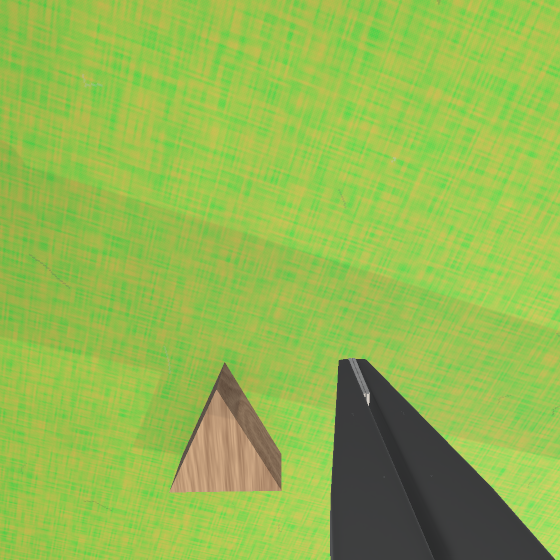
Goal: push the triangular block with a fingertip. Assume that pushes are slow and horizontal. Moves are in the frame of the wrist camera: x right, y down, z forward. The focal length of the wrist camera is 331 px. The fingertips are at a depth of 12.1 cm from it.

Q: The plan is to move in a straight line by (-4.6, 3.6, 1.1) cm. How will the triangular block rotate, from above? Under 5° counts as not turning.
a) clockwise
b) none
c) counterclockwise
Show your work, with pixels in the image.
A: The push goes from (351, 364) to (230, 448).
In the image, it goes mostly left.
The center of mass is at (226, 441). Projected to the push's height, it's at (224, 451).
The push's line passes through the center of mass.
Pushing left, through the center of mass, slides it with almost no turn.
Answer: b
